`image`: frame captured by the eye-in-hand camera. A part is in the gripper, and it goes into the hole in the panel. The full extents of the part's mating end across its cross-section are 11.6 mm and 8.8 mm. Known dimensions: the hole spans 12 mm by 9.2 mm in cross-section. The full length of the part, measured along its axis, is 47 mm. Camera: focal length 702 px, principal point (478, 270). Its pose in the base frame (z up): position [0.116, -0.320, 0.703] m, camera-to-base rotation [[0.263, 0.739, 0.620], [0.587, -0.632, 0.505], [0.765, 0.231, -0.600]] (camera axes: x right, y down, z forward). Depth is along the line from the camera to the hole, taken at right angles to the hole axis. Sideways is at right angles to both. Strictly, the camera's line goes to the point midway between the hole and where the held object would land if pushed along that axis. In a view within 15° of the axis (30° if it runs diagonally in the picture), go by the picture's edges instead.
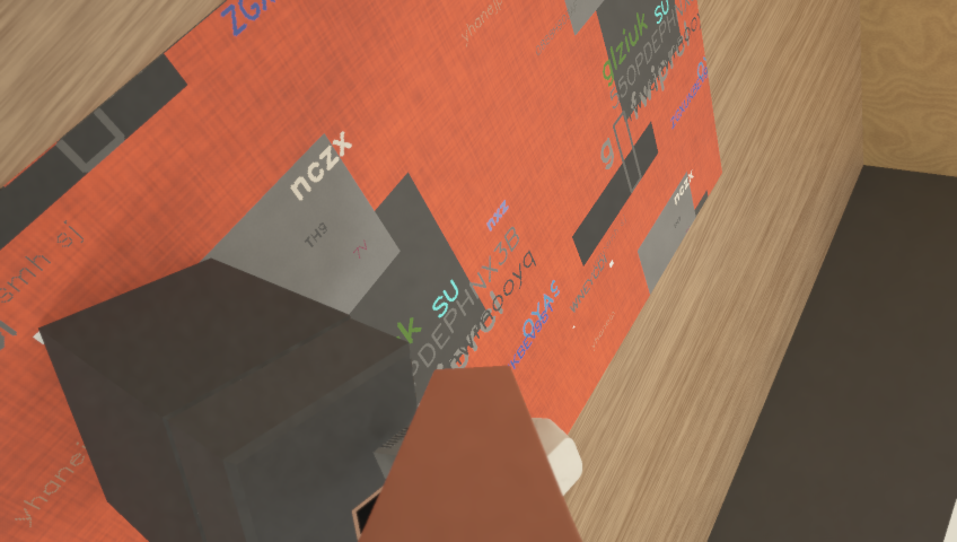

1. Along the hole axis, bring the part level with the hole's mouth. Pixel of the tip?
(380, 440)

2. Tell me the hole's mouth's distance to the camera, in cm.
17.4 cm

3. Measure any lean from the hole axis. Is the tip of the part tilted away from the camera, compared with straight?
Yes

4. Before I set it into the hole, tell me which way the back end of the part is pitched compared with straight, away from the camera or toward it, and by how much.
Toward the camera by 18.1°

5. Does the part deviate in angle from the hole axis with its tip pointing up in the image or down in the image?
down

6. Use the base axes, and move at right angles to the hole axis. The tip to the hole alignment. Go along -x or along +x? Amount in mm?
+x, 14.7 mm

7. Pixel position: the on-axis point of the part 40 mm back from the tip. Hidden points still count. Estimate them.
(531, 465)

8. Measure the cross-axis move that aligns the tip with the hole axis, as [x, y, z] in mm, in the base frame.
[14.7, -8.9, 0.0]

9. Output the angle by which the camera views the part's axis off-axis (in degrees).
37.1°

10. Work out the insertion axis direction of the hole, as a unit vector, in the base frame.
[0.00, 0.00, -1.00]

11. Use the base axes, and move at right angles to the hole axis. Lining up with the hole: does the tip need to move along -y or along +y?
-y

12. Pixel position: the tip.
(397, 450)

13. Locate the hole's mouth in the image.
(377, 507)

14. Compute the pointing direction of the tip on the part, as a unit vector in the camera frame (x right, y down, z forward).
[-0.68, 0.11, 0.72]

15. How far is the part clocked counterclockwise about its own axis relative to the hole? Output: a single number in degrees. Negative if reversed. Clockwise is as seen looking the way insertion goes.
1.7

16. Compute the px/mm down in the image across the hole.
4.6

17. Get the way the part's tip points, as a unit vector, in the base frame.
[0.35, -0.11, -0.93]

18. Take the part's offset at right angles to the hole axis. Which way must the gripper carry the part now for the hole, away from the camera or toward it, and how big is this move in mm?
Away from the camera, 11.6 mm.

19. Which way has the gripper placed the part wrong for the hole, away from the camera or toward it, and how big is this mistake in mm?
Toward the camera, 11.6 mm.
